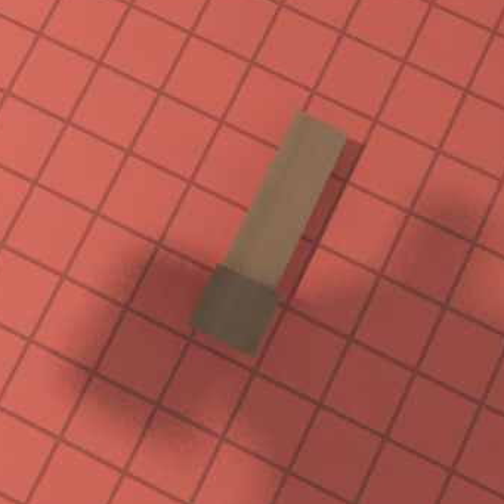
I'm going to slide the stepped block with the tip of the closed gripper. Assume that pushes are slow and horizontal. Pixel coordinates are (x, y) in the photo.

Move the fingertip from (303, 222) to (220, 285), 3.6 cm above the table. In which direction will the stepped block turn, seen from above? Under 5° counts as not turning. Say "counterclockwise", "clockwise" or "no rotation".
no rotation
